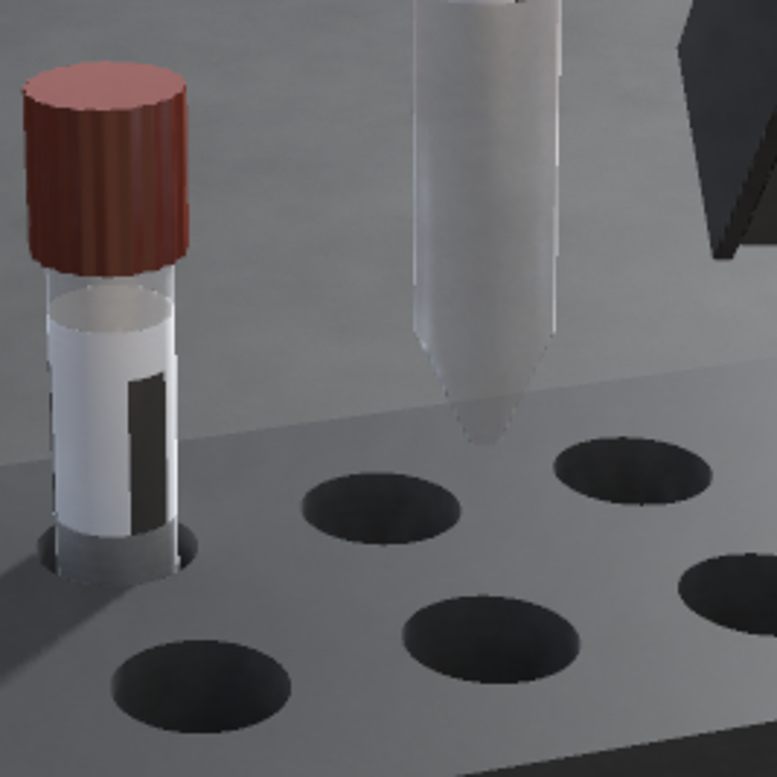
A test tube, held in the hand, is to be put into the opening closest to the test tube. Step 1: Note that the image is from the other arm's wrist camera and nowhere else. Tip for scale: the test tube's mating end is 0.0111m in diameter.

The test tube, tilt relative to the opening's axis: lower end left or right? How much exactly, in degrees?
right, 1.3°
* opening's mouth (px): (490, 638)
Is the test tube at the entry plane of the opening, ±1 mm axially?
no
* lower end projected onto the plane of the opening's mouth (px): (478, 636)
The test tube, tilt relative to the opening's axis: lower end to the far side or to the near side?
far side
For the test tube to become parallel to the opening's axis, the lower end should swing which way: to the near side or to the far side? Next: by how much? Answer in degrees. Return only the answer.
near side, 2.9°
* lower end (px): (484, 438)
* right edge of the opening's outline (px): (580, 643)
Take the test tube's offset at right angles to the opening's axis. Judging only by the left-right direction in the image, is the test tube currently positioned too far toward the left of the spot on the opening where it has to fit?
Yes
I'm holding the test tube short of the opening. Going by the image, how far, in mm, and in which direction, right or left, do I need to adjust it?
1.0 mm, right
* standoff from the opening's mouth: 18.3 mm
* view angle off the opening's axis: 60.5°
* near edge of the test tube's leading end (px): (483, 446)
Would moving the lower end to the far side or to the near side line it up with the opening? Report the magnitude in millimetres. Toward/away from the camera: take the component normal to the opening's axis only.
near side, 0.2 mm
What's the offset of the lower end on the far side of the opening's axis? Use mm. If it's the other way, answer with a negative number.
0.2
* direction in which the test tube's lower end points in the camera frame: [0.07, 0.91, 0.40]
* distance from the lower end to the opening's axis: 1.1 mm
